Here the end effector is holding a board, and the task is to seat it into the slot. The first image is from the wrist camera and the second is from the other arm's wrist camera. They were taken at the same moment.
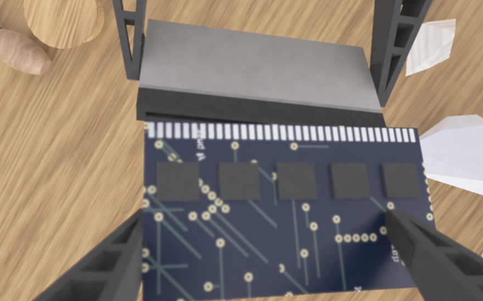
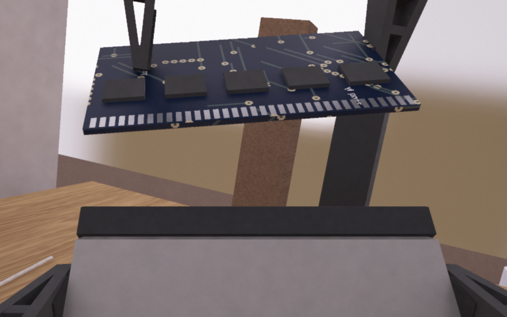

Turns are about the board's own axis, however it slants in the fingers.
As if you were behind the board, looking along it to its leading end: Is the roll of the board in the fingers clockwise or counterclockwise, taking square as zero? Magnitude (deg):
Clockwise, 12 degrees
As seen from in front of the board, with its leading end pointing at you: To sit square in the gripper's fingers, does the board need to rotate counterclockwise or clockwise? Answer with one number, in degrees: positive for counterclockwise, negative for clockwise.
-12
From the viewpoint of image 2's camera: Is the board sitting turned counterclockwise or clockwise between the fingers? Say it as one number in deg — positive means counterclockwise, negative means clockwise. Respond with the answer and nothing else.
12
